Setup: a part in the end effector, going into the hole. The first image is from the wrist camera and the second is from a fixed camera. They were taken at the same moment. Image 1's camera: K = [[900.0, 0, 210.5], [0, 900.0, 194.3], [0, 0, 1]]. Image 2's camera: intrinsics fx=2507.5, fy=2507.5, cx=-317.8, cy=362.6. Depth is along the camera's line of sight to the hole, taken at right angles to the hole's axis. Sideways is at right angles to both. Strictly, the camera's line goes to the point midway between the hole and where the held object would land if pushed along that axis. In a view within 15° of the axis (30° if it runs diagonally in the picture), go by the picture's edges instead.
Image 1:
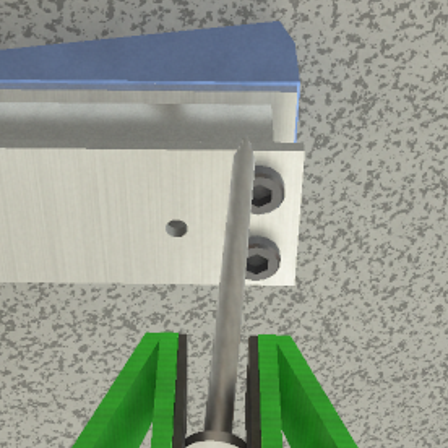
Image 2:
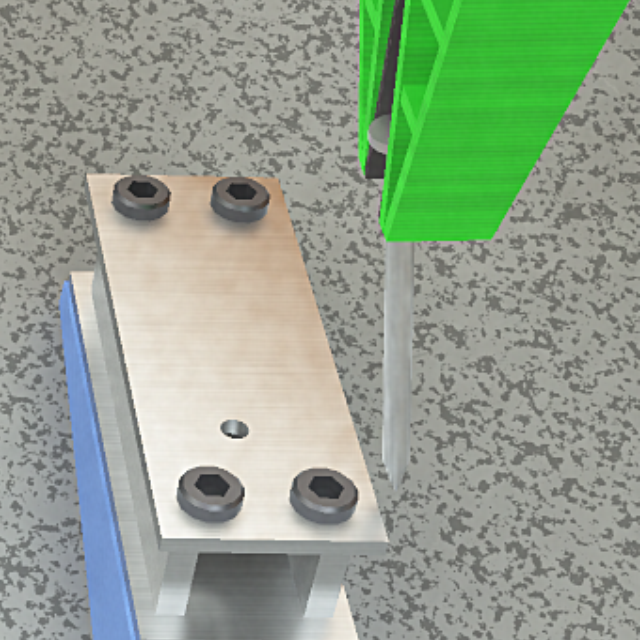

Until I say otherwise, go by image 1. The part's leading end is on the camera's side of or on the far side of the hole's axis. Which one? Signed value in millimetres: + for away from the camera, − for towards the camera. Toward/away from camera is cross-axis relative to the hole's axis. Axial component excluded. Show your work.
Image 1: tip at (246, 136), hole at (176, 228)
Image 2: tip at (395, 489), hole at (234, 429)
Let g be the gap along the axis, d the offset away from image 1's camera, and s the offset to the right in image 1
s ≈ 8.5 mm
In image 1 it looks -11.8 mm out along the axis: 0.63 g + 0.78 d - 0.04 s = -11.8
In image 2 it looks -2.4 mm out along the axis: 0.76 g - 0.19 d - 0.62 s = -2.4
Solving: g = 0.1 mm, d = -14.8 mm
=> -14.8

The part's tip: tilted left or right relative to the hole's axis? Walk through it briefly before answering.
Tip at (246, 136)
30 mm back along its center line: (226, 342)
If it were straight, that would be at (251, 307)
The difference has a component of 22.6 px left
At about 10.29 px/mm, that's 22.6 / 10.29 = 2.2 mm
Its rear end leans asin(2.2 / 30) = 4° that way, so its tip points right
=> right

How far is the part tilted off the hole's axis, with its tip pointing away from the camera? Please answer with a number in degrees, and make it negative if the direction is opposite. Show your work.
If it were straight, the part would be seen about 33° from end-on
It's seen about 43° from end-on
Its rear end leans 43 - 33 = 10° away from the camera, so its tip points towards the camera
=> -10

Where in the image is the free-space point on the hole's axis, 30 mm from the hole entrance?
(163, 406)

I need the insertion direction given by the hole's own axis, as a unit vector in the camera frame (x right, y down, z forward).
[0.02, -0.59, 0.80]

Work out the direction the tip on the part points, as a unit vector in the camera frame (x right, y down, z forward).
[0.09, -0.72, 0.68]

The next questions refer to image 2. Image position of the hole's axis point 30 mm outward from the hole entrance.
(288, 195)

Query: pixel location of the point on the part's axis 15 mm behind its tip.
(397, 370)

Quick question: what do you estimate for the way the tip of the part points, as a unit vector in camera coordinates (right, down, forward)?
[0.15, 0.80, 0.58]

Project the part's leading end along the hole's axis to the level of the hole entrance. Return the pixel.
(395, 490)

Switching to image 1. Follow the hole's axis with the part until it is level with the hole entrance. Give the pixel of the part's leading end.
(246, 135)

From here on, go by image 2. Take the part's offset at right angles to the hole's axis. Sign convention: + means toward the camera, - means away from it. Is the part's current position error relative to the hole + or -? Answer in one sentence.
The error is +.
